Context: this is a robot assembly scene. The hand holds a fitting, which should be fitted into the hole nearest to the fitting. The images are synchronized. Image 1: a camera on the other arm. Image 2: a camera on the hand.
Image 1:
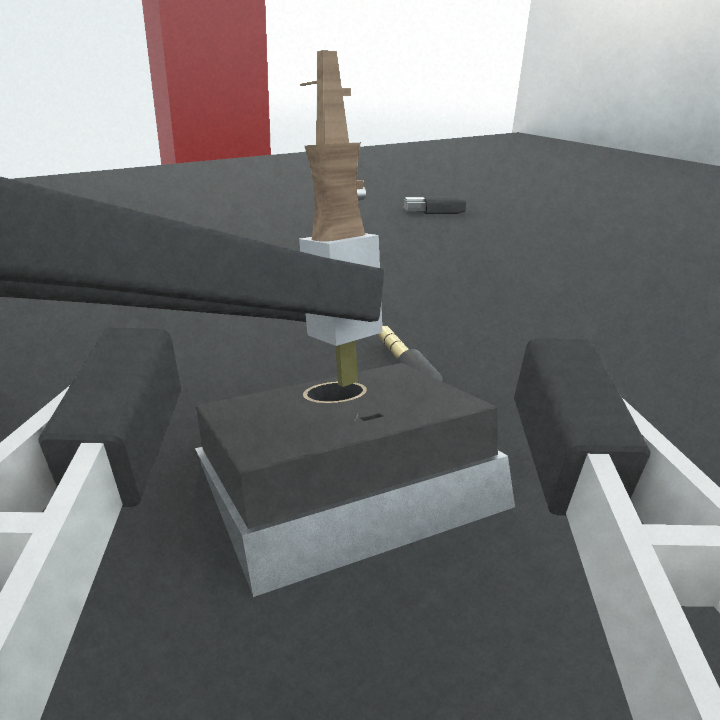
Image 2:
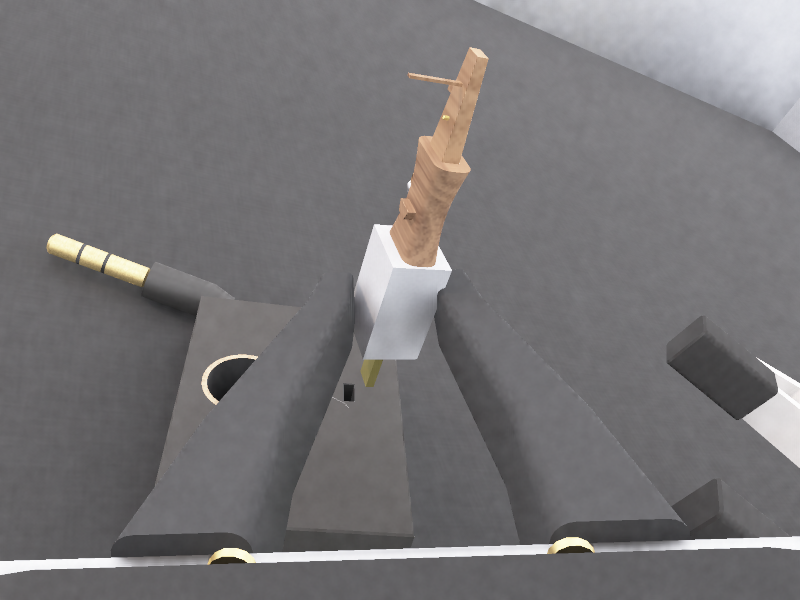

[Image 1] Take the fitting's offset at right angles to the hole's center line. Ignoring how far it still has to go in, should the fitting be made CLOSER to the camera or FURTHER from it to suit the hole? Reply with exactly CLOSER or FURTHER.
FURTHER
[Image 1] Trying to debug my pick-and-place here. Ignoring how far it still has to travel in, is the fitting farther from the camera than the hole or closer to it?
Closer
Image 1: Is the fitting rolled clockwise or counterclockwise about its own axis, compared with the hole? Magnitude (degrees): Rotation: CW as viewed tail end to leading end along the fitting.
13° counterclockwise
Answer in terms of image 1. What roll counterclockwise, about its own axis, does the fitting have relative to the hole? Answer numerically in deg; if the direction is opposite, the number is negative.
13
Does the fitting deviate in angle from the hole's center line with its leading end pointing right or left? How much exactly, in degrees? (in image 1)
1° left
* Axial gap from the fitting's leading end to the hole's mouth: 12.5 mm
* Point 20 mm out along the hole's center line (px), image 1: [367, 351]
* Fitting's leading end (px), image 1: [348, 383]
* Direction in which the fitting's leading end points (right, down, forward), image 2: [-0.27, 0.76, 0.59]
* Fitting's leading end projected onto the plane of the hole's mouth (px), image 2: [358, 414]
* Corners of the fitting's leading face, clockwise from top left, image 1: [338, 385], [353, 379], [358, 381], [342, 387]
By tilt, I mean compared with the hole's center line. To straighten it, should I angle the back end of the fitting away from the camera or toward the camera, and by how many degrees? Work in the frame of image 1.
Away from the camera, 4 degrees
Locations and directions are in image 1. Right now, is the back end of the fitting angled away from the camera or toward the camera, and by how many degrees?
Toward the camera, 4 degrees
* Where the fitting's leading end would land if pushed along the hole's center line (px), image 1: [351, 425]
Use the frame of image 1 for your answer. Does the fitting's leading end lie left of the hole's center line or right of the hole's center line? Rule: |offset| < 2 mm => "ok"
Left
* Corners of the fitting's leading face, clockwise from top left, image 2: [360, 371], [368, 371], [373, 387], [365, 387]
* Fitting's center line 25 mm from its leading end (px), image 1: [342, 295]
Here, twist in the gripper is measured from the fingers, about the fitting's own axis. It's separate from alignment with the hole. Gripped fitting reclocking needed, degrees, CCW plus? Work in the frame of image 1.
-15°
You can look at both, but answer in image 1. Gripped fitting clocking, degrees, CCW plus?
+15°
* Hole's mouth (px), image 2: [349, 392]
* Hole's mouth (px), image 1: [371, 417]
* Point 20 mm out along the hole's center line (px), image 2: [361, 335]
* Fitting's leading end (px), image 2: [366, 379]
